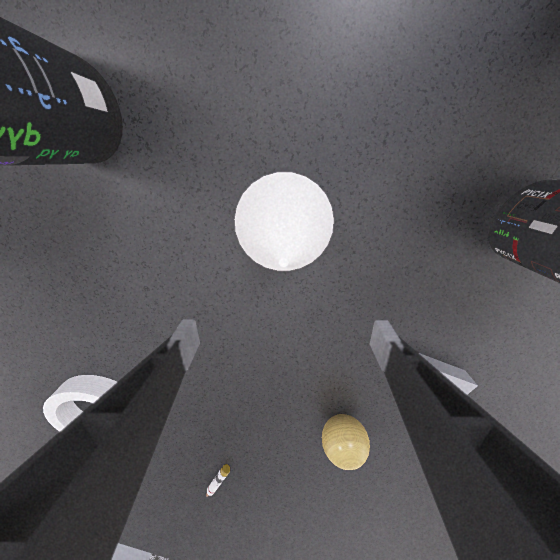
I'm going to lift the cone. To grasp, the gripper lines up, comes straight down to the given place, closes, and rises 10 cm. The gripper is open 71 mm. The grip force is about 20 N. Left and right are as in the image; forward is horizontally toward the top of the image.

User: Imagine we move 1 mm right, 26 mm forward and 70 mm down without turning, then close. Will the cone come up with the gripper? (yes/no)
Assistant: no

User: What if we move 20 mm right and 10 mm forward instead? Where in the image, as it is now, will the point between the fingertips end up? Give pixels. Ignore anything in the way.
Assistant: (336, 311)

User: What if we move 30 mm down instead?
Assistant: (284, 294)
